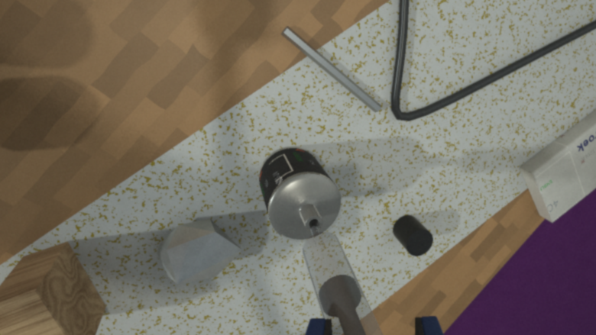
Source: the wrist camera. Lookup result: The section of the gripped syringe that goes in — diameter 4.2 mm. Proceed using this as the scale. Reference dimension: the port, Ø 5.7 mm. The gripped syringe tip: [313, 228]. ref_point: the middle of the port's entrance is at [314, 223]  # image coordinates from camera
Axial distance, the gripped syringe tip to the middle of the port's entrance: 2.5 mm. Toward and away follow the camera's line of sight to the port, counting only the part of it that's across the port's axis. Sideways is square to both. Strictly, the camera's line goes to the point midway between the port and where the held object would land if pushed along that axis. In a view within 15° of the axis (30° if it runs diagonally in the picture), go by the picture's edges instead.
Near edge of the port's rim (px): [312, 219]
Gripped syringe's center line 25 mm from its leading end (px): [325, 258]
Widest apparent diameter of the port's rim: 11 px
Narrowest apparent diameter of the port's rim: 9 px
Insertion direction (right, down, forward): [-0.33, -0.28, 0.90]
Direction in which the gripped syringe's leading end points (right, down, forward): [-0.32, -0.38, 0.87]
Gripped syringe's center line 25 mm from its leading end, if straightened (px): [326, 254]
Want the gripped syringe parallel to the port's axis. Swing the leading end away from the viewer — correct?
Yes
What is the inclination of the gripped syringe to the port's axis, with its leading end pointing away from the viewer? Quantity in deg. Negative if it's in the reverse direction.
-4.9
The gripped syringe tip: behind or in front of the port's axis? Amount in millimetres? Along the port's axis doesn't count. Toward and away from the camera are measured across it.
1 mm behind
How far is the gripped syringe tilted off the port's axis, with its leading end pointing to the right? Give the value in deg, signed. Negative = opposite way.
2.9
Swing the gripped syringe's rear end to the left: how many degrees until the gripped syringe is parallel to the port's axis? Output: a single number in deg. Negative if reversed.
-2.9
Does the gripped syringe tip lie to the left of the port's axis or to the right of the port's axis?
Left
